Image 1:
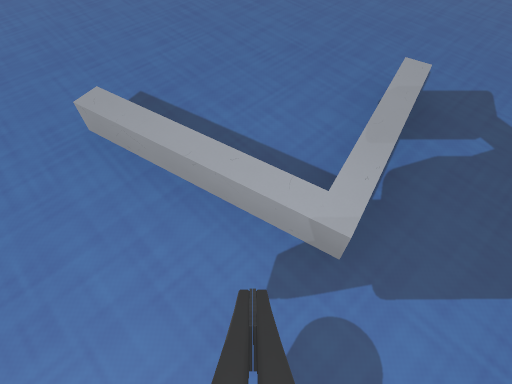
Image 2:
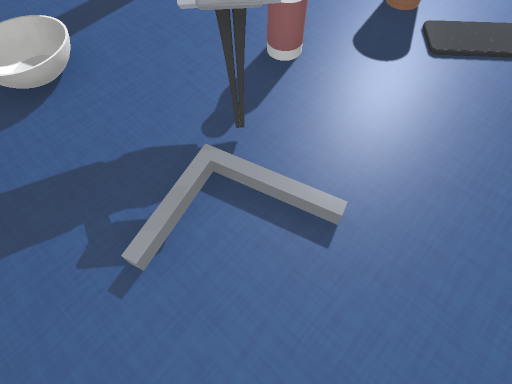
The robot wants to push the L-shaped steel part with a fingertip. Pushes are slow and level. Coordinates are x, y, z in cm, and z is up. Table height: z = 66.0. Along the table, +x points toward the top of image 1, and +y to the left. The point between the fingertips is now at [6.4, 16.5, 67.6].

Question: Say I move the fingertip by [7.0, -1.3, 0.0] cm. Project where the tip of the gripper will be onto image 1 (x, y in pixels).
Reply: [279, 159]

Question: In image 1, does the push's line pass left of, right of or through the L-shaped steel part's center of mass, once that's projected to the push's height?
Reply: Through it

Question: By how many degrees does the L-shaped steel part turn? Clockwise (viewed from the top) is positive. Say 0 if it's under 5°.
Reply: 0

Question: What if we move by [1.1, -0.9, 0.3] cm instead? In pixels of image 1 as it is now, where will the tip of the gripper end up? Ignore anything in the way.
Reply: [278, 272]
